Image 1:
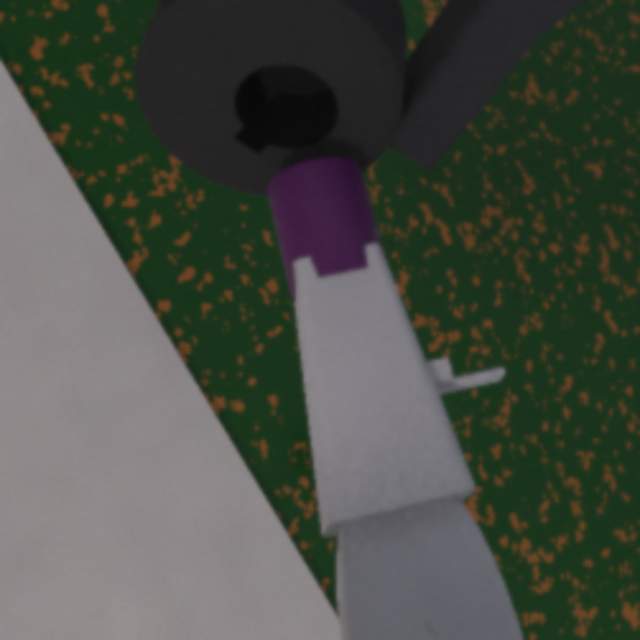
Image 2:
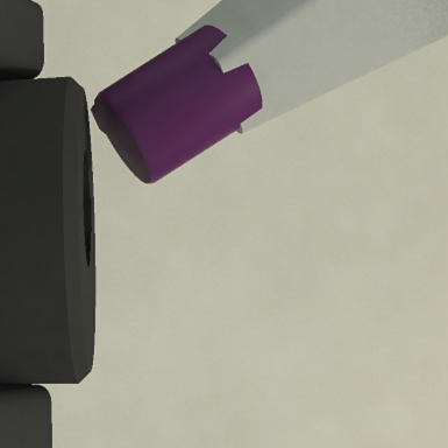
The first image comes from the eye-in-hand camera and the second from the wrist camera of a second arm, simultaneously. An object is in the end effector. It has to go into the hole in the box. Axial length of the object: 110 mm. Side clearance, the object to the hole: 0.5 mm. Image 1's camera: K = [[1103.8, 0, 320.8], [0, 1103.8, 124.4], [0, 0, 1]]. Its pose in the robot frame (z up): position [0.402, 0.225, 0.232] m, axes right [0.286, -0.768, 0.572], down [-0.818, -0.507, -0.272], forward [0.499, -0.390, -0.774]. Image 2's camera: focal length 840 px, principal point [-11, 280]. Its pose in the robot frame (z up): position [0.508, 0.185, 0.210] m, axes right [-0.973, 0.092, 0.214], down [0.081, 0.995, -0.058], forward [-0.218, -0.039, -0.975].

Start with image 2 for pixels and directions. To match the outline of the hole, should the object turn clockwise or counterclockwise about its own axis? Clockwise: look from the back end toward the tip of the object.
clockwise
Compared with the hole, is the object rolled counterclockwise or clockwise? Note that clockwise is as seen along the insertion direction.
counterclockwise
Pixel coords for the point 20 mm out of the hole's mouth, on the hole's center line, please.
[265, 201]
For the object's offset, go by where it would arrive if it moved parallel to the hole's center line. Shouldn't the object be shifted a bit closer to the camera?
Yes
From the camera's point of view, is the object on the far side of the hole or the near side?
The far side
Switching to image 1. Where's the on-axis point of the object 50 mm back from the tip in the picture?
[411, 573]
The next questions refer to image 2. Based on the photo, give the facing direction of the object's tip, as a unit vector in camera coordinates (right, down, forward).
[-0.84, 0.54, 0.00]
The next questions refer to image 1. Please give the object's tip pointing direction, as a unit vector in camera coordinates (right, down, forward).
[-0.23, -0.88, 0.42]
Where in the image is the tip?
[313, 177]
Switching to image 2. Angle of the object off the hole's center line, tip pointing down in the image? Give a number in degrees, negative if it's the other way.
30
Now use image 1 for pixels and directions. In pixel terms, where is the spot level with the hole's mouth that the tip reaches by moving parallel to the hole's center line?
[316, 158]
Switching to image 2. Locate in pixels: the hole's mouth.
[87, 208]
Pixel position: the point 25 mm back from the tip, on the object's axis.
[297, 29]
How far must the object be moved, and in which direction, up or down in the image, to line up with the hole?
7.7 mm down
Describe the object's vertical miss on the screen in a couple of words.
Too far up
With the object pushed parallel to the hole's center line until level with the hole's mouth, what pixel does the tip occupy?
[87, 142]
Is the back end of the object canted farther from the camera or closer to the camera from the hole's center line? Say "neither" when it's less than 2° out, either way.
farther
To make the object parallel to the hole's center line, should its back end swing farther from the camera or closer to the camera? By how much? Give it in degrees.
closer, 14°
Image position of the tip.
[121, 141]
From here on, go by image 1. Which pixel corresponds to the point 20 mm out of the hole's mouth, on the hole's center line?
[264, 210]
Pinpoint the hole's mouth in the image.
[286, 107]
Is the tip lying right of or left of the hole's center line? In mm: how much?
right, 5.3 mm
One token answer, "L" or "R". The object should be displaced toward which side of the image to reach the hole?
L
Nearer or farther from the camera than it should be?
farther
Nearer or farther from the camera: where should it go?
nearer
